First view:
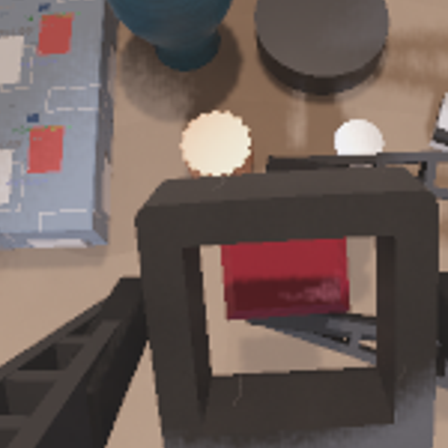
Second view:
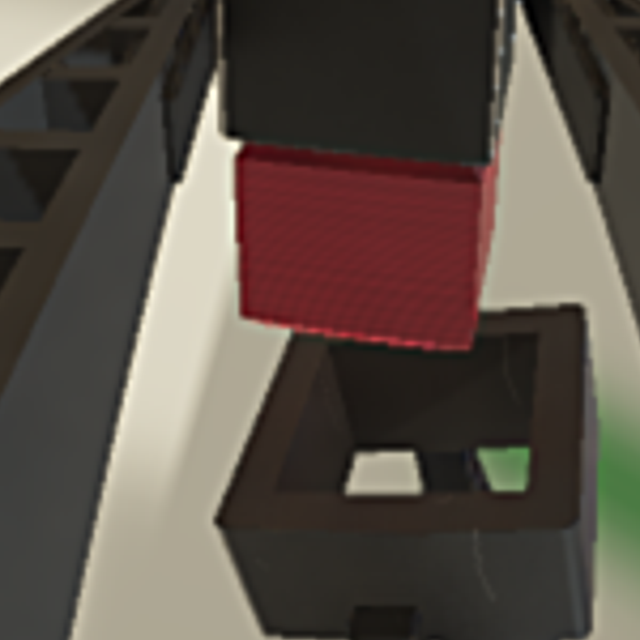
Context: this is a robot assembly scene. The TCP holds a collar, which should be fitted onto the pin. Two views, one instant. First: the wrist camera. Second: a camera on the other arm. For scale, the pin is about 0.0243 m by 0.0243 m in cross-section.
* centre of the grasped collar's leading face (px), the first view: (290, 292)
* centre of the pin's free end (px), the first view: (284, 254)
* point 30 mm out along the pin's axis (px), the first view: (289, 268)
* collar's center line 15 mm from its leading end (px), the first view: (292, 324)
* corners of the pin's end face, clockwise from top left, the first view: (226, 205), (333, 197), (340, 303), (235, 311)
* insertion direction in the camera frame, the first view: [0.02, -0.14, 0.99]
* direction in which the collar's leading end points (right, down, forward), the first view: [0.03, -0.34, 0.94]
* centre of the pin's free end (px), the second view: (375, 285)
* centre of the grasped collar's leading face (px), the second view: (414, 409)
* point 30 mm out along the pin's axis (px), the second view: (371, 473)
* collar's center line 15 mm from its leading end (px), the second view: (434, 493)
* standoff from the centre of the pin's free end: 17.8 mm
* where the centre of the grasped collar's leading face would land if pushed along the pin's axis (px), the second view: (420, 292)
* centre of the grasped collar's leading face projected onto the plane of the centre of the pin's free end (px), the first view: (287, 281)

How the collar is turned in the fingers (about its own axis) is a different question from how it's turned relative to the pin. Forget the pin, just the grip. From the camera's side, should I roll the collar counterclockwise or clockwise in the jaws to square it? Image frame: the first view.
clockwise

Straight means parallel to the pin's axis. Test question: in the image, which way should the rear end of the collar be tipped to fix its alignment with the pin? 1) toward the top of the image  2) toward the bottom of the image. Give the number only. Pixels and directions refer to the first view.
1

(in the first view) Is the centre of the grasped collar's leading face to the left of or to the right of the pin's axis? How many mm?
0.6 mm right

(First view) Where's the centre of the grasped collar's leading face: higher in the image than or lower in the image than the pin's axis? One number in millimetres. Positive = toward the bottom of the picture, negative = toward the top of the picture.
+5.1

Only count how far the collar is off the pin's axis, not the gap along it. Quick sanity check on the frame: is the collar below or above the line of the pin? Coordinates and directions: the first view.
Below

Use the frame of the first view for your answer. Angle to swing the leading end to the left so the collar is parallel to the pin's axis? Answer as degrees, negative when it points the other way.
+1

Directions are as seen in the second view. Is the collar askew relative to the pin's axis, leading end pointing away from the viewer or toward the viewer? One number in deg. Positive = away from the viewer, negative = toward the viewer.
0

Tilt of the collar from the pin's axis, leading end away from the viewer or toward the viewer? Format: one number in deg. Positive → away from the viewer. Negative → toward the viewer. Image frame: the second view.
0

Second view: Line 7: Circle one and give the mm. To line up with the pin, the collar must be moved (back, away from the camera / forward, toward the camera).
Back, away from the camera, 1.0 mm

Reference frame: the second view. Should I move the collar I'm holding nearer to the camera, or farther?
I should move it farther.
